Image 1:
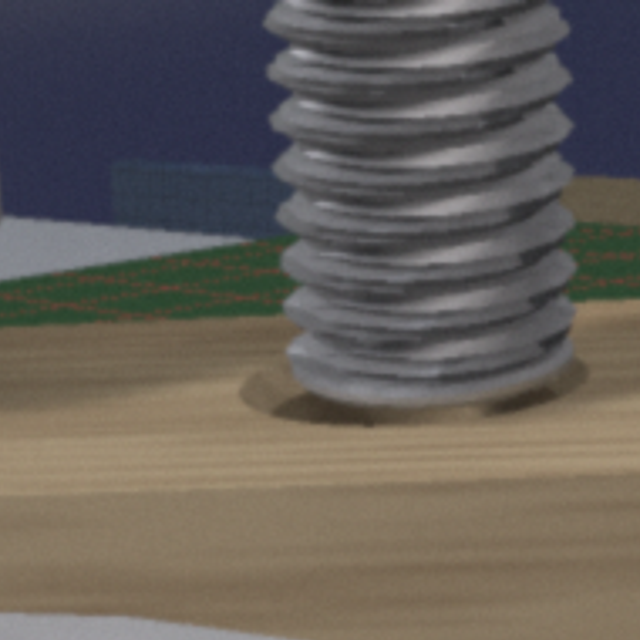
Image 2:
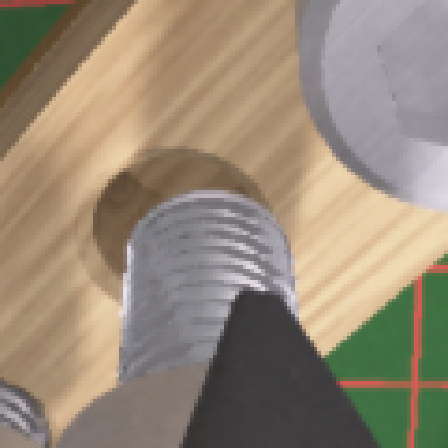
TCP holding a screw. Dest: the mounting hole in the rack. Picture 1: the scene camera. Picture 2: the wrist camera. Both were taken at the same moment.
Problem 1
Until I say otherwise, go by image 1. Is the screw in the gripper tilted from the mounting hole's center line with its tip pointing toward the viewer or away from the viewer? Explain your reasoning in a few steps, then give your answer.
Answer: If it were straight, the screw would be seen about 76° from end-on
It's seen about 73° from end-on
Its tail end leans 76 - 73 = 3° toward the viewer, so its tip points away from the viewer
Answer: away
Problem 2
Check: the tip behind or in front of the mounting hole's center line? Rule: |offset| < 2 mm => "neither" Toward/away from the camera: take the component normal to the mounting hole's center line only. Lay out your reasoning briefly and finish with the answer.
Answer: Image 1: tip at (432, 368), mounting hole at (412, 380)
Image 2: tip at (210, 256), mounting hole at (174, 237)
Let g be the gap along the axis, d the offset away from image 1's camera, and s the offset to the right in image 1
s ≈ 1.4 mm
In image 1 it looks 0.8 mm out along the axis: 0.97 g + 0.24 d = 0.8
In image 2 it looks 4.4 mm across the axis (right is positive): -0.89 d + 0.47 s = 4.4
Solving: g = 1.9 mm, d = -4.2 mm
Answer: in front
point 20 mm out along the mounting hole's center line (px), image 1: (397, 89)
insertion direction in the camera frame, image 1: [0.07, 0.93, 0.37]
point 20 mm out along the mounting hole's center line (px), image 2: (161, 333)
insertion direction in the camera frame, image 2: [0.07, -0.68, 0.73]
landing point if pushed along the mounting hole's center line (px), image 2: (210, 248)
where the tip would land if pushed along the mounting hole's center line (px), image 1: (433, 394)
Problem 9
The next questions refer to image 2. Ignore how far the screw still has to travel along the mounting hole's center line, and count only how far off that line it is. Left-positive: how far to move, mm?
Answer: 4.4 mm
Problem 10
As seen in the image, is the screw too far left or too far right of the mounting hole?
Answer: Too far right
